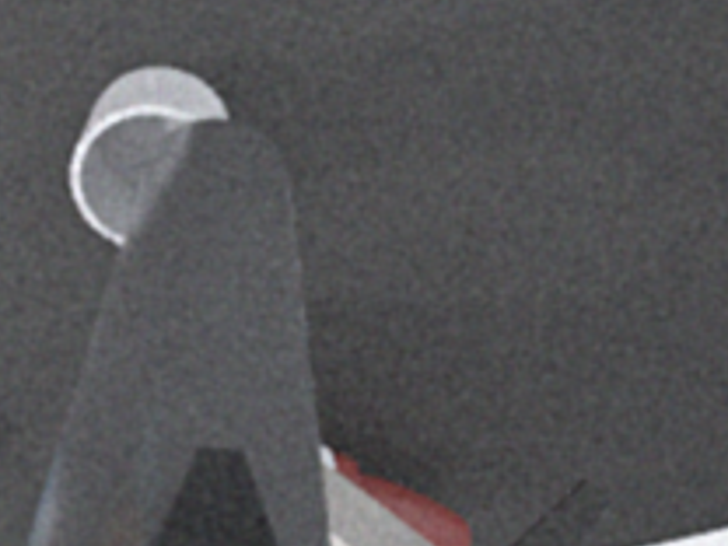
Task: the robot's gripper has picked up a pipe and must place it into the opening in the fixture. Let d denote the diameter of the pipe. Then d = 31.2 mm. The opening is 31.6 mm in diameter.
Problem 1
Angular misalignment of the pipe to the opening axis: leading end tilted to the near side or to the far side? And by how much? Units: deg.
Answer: 0.5° to the far side
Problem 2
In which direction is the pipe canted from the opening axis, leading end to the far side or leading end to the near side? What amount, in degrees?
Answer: 0.5° to the far side
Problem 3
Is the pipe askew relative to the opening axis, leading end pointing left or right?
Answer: right
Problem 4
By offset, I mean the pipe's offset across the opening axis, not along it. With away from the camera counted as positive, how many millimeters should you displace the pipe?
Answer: 1 mm
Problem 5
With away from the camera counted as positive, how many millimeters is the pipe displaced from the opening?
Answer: -1 mm
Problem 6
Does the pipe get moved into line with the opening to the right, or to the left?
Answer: left
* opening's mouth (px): (151, 181)
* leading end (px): (216, 185)
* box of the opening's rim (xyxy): [79, 113, 224, 244]
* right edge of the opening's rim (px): (223, 187)
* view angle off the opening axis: 26.0°
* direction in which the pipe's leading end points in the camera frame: [0.03, -0.37, 0.93]
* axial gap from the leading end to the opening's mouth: 2 mm
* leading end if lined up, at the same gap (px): (150, 185)
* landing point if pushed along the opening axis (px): (216, 181)
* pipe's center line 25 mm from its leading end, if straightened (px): (216, 245)
